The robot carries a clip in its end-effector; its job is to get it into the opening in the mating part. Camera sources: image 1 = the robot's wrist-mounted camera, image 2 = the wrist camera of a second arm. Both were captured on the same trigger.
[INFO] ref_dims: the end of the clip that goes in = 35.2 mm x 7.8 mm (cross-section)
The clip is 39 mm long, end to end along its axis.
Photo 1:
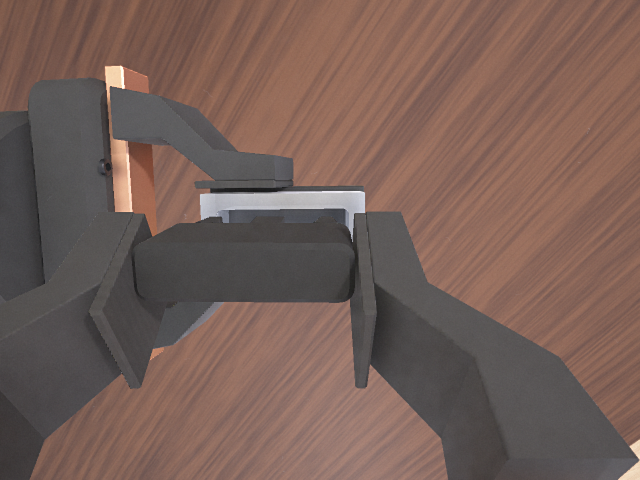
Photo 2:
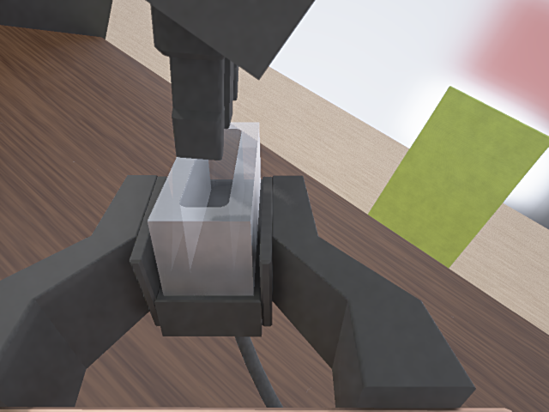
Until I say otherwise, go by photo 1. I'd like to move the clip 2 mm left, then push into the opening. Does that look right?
No. That move goes the wrong way. Swing the clip's rear end 4.6 degrees up in the image, pivoting on its leading end. Shift the clip 2 mm right. Then guide it straight in.
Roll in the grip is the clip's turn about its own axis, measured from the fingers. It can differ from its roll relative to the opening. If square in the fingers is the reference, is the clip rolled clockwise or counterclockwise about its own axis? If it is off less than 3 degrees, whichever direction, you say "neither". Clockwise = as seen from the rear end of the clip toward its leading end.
neither
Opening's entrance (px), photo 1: (283, 226)
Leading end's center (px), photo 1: (271, 231)
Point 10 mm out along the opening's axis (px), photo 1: (279, 229)
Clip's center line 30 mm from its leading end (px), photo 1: (250, 261)
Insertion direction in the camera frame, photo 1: [0.00, -0.13, 0.99]
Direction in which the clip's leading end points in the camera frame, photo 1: [0.03, -0.21, 0.98]
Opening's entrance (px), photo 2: (215, 161)
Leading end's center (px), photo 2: (211, 121)
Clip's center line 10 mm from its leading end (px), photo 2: (211, 71)
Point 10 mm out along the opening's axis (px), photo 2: (211, 118)
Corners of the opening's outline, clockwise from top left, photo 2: (206, 128), (242, 128), (228, 207), (177, 207)
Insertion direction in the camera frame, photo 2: [0.00, 0.83, 0.55]
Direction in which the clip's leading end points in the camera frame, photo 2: [-0.08, 0.81, 0.58]
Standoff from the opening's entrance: 10 mm
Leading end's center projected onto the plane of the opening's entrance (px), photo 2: (215, 165)
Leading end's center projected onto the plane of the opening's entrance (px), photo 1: (274, 227)
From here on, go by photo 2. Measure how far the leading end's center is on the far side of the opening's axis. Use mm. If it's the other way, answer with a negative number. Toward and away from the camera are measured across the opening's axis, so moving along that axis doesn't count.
-2
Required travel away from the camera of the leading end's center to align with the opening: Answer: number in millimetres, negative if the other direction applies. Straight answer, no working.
+2
